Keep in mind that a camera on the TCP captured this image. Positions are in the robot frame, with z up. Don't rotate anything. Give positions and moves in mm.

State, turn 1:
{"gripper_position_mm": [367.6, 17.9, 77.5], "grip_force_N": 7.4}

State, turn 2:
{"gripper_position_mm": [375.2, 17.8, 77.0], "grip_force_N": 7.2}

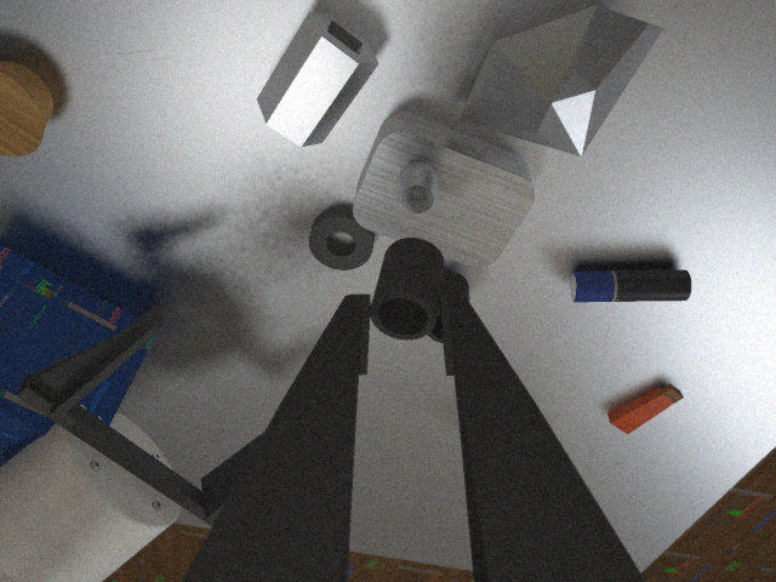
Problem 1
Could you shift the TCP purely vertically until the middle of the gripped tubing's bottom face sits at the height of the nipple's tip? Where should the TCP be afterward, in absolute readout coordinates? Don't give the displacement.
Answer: [375.2, 17.8, 51.3]

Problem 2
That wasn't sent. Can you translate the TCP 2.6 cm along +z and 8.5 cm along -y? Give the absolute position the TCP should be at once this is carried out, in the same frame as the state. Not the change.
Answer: [375.2, -67.2, 103.0]
